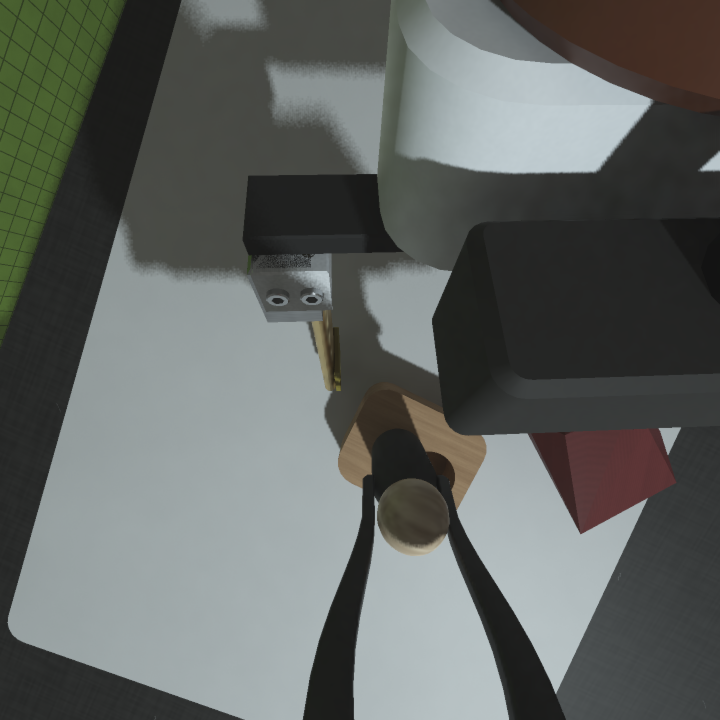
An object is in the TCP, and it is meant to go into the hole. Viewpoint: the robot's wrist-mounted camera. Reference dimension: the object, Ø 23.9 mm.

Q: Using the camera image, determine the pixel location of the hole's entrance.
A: (428, 477)
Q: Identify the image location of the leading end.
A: (397, 454)
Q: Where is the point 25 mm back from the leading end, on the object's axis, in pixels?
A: (402, 474)
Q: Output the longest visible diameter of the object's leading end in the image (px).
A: 50 px
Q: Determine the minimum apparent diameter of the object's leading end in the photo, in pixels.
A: 49 px
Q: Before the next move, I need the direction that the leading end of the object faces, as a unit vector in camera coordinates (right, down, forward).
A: [0.02, -0.07, 1.00]
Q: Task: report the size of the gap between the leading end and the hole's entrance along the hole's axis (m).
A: 0.0022 m
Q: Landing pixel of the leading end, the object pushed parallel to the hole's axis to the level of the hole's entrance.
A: (397, 452)
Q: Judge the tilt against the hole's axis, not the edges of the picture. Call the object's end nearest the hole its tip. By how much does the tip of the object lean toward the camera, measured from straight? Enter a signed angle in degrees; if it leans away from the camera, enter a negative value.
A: -1.9°
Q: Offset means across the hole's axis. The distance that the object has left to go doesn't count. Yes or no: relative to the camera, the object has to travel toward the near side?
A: No
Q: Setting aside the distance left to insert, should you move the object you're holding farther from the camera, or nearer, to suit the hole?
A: Farther
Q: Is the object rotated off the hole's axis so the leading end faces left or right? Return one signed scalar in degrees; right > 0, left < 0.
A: -0.7
